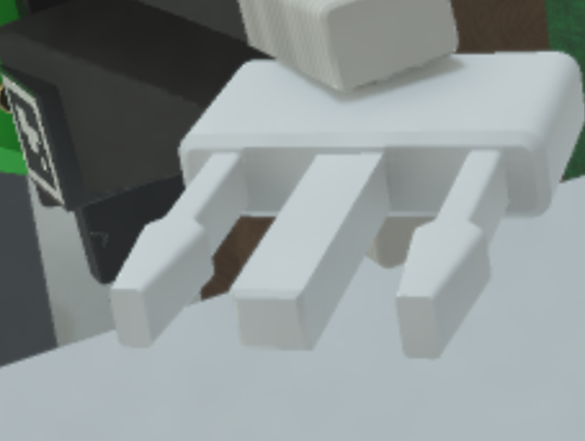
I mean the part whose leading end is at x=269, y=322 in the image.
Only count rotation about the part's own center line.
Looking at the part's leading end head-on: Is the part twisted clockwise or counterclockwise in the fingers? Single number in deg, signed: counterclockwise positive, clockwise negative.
-5

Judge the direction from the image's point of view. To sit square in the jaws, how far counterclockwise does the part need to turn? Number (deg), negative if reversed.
+5
